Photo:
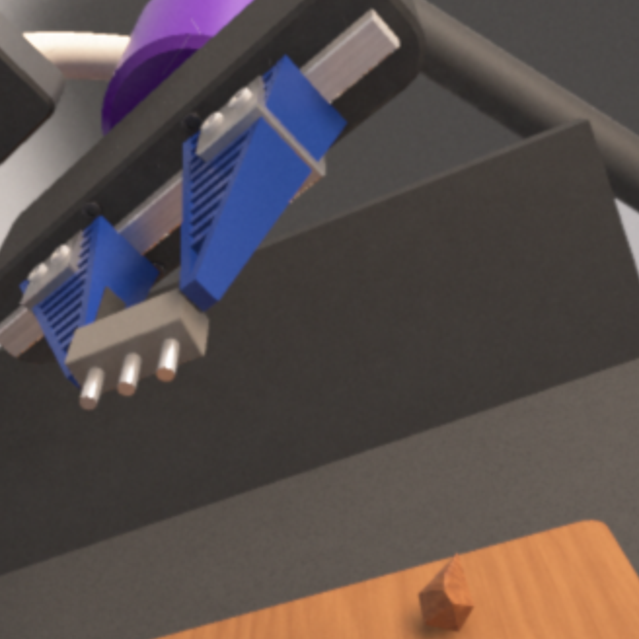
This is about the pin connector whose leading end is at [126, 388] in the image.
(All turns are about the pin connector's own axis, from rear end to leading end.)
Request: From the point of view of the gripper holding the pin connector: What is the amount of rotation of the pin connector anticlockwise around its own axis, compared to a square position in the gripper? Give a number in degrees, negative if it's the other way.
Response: 15.7

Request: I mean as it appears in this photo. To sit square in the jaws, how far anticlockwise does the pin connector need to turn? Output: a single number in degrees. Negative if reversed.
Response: 15.7

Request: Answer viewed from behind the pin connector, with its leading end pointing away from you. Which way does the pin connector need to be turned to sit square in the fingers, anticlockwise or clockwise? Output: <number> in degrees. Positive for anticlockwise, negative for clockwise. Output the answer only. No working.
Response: -15.7

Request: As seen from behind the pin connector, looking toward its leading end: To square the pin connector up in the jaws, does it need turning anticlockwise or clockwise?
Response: clockwise
